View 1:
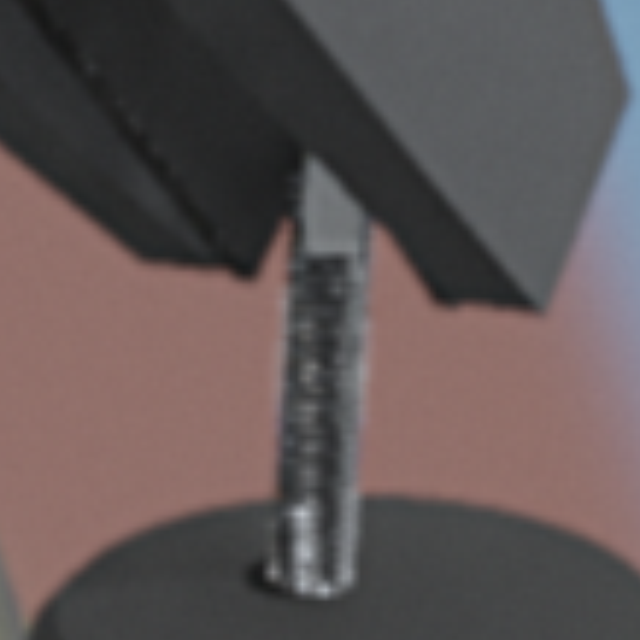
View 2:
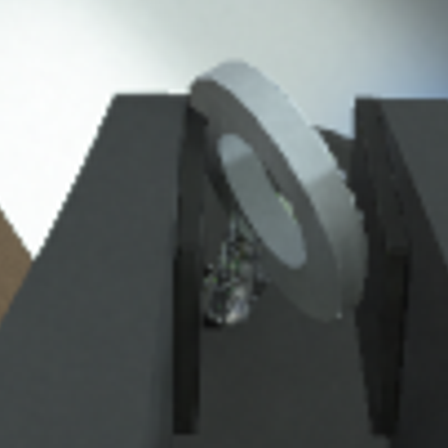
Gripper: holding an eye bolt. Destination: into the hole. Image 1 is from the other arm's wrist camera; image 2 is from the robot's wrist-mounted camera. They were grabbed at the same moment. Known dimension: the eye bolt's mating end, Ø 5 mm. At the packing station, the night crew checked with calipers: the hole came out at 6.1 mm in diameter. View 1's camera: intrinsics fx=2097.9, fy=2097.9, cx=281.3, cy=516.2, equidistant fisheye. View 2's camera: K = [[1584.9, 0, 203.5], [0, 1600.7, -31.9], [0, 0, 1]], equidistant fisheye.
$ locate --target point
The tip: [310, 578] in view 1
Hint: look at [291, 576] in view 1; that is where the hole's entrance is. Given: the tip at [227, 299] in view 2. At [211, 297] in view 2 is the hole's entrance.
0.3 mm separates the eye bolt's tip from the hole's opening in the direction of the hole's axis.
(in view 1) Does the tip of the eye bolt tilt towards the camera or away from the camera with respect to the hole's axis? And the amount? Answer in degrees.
3° away
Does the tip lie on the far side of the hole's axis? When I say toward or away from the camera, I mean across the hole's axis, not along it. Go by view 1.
no
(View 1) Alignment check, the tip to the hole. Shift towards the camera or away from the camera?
away
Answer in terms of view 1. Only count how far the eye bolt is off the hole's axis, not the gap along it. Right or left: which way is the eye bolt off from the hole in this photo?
It's off to the right.
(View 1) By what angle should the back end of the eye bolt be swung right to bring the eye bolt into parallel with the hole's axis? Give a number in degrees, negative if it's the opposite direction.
-3
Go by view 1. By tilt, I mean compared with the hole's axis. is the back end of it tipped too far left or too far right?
right
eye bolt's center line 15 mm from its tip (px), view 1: [324, 338]
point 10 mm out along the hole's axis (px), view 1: [291, 416]
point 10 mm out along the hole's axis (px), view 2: [216, 265]
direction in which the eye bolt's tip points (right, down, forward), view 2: [-0.11, 0.45, 0.89]
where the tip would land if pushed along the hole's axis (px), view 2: [227, 300]
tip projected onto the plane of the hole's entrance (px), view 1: [310, 583]
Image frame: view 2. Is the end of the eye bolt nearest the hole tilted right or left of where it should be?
left
